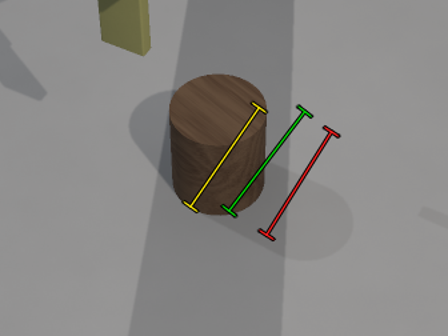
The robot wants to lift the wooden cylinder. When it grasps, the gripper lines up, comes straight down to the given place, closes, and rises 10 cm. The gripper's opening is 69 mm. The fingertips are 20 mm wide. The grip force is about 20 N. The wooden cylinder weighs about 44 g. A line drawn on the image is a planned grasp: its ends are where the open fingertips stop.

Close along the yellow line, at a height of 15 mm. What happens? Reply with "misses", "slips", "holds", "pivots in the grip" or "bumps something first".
holds
